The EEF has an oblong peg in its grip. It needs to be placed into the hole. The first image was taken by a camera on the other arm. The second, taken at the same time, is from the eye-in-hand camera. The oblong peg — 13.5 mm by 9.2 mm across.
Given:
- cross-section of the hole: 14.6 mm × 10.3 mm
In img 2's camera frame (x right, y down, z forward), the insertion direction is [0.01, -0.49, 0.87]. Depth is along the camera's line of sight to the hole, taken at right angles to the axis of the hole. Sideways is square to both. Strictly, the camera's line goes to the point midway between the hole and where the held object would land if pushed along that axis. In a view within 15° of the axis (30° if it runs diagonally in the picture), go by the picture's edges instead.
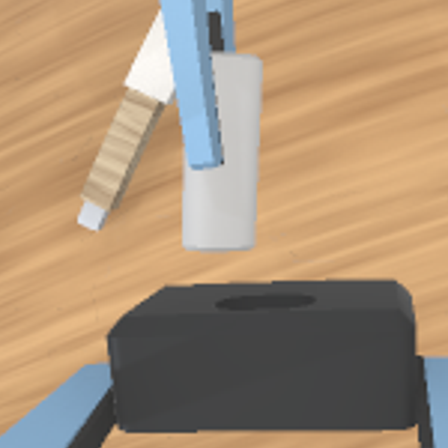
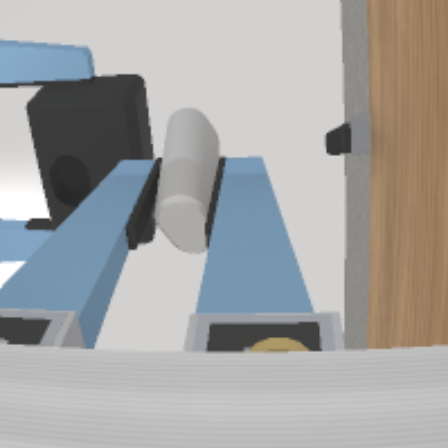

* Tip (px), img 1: [218, 249]
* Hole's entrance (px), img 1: [265, 301]
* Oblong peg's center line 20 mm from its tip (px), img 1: [222, 139]
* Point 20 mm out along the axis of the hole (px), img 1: [257, 158]
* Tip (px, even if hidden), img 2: [193, 131]
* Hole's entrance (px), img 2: [70, 181]
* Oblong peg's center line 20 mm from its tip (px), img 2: [190, 180]
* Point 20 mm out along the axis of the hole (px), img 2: [47, 225]
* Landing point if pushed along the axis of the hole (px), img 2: [194, 125]
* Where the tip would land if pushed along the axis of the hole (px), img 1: [219, 268]
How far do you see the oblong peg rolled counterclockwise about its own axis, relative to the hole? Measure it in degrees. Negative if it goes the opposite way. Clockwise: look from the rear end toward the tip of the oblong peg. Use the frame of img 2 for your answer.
28
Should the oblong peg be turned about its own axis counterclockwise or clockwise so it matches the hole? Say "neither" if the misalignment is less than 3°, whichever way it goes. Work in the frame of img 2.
Clockwise
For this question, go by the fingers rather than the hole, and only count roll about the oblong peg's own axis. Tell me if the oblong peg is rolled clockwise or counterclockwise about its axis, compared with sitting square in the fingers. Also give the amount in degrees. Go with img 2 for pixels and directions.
Counterclockwise, 27°
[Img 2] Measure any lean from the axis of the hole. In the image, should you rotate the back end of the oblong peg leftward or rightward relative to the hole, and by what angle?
Leftward, 4°
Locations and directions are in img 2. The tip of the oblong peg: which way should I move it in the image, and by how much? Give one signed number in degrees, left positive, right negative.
-4°
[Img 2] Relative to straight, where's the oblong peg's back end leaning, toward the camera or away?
It's leaning away from the camera.
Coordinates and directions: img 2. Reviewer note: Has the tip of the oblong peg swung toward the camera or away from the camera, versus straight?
The tip has swung 3° toward the camera.
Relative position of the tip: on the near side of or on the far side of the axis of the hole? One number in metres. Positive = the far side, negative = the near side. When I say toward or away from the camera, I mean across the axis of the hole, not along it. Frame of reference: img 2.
-0.027
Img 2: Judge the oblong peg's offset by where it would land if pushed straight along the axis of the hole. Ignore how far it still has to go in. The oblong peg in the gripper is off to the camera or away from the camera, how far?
To the camera, 27 mm.
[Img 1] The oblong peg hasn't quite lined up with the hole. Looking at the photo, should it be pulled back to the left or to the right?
It should be pulled back to the right.
